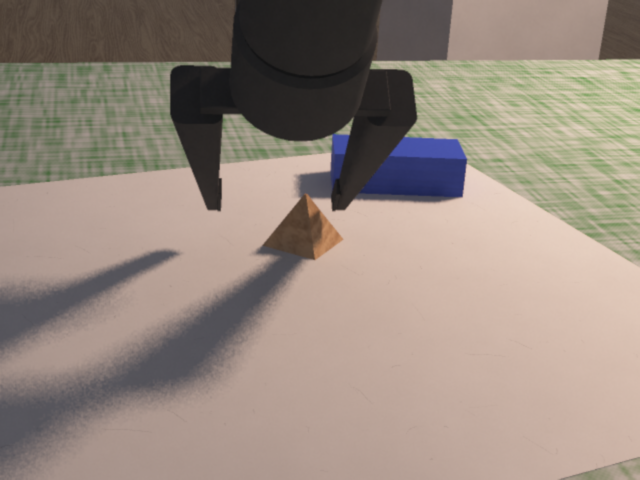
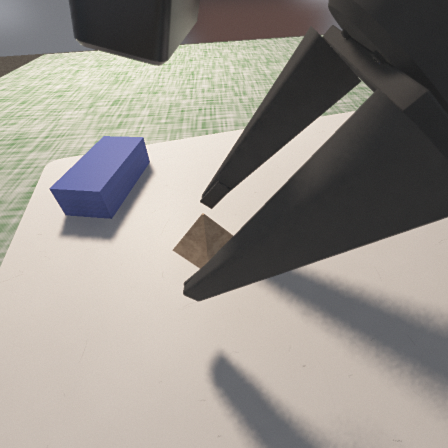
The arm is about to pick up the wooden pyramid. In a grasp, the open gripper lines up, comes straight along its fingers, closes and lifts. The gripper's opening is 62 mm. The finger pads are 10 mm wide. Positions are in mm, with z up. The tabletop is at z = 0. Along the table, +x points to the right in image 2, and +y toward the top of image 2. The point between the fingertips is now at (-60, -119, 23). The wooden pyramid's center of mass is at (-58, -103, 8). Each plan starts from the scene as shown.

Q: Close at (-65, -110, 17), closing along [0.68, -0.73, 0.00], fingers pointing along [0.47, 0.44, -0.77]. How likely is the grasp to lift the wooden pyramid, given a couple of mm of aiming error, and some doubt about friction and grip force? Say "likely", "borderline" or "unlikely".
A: unlikely

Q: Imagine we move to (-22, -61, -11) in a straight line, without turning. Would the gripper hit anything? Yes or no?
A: Yes
